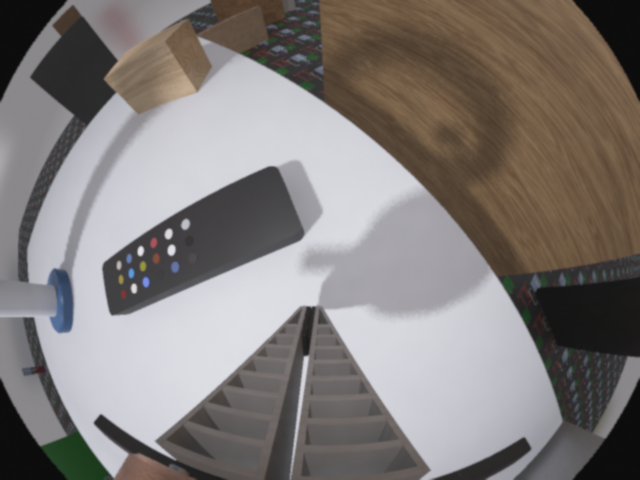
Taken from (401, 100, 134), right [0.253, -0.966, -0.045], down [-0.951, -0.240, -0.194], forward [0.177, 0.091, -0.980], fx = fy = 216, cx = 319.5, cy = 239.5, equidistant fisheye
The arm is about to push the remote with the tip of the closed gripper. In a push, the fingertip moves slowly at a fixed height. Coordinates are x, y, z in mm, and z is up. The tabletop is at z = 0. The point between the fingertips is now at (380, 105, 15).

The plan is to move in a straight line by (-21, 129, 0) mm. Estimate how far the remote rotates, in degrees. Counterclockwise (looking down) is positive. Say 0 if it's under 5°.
-12

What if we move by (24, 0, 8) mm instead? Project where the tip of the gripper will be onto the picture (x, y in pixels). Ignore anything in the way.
(322, 274)
